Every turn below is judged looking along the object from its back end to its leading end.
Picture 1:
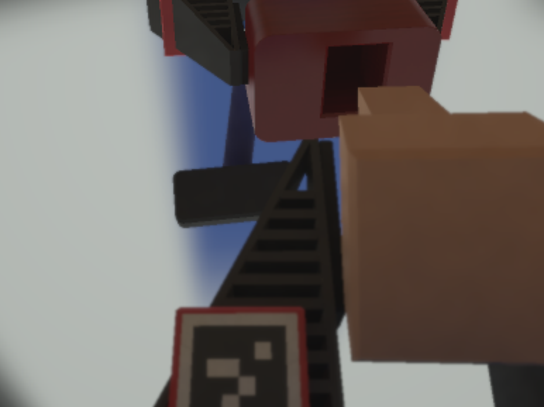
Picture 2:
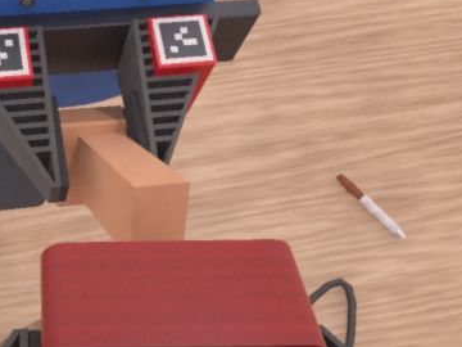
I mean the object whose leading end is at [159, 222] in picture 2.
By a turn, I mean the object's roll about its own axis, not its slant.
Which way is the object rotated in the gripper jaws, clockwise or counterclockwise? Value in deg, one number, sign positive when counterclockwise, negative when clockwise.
+2
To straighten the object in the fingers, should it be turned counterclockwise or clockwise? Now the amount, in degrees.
2° clockwise
